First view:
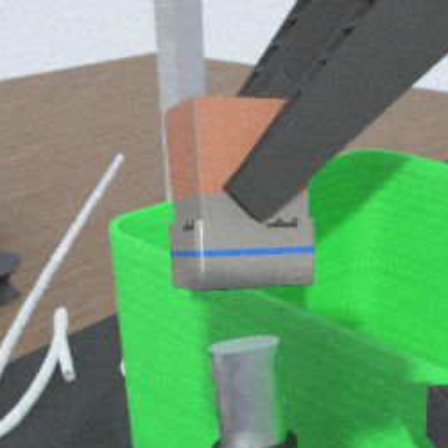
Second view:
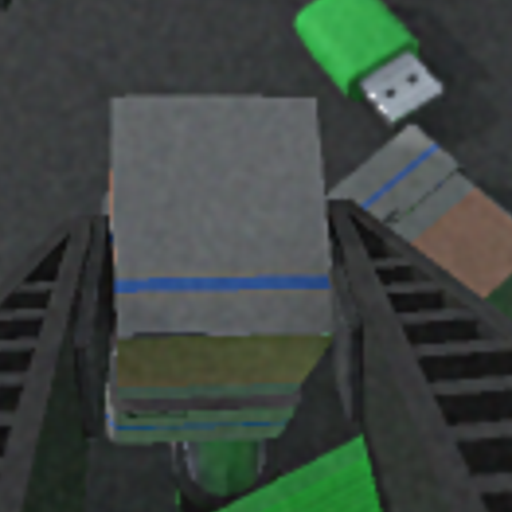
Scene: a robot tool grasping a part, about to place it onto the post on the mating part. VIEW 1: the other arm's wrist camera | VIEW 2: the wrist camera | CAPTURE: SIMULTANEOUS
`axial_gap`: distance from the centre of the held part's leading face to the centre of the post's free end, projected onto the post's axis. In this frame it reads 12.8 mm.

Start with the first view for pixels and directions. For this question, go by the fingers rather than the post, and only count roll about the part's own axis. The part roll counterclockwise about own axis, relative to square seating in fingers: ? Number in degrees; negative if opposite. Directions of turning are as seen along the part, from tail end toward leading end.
0

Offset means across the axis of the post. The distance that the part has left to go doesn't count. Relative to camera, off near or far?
Near

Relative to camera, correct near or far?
Far

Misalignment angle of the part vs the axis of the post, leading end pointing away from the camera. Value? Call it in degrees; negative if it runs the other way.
-9
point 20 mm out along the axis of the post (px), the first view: (234, 248)

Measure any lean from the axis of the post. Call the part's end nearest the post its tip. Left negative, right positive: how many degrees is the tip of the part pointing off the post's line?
-4°

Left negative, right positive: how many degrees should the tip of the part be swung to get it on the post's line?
4°
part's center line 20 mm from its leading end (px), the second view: (206, 270)
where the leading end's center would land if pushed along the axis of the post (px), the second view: (195, 380)
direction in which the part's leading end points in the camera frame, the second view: [-0.18, 0.38, 0.91]
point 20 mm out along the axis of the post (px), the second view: (213, 308)
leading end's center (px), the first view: (241, 286)

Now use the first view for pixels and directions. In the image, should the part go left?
Yes

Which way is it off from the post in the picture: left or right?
Right
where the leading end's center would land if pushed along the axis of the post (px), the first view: (248, 347)
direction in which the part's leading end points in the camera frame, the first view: [0.03, 0.97, 0.22]
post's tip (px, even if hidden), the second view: (219, 380)
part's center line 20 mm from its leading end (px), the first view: (237, 183)
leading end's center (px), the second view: (190, 336)
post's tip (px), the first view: (244, 344)
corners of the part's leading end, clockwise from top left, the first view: (170, 287), (278, 281), (317, 285), (199, 291)

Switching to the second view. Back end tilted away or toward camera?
toward

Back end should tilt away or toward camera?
away
